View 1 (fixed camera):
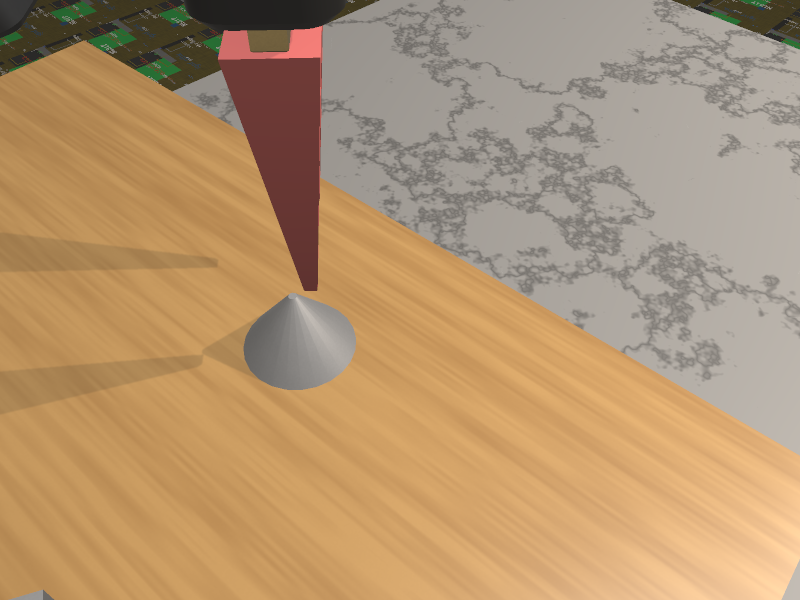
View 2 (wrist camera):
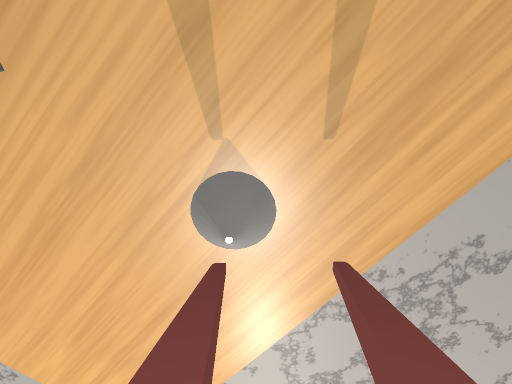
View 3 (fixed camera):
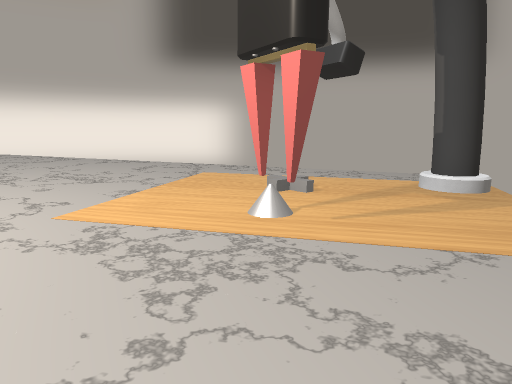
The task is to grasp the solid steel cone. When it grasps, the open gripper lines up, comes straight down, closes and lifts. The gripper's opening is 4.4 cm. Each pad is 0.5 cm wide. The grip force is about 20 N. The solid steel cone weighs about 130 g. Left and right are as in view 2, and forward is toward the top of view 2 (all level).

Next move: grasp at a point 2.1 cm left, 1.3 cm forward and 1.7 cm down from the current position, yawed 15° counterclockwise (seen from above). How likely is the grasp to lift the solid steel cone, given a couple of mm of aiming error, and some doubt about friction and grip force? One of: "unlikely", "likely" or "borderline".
borderline
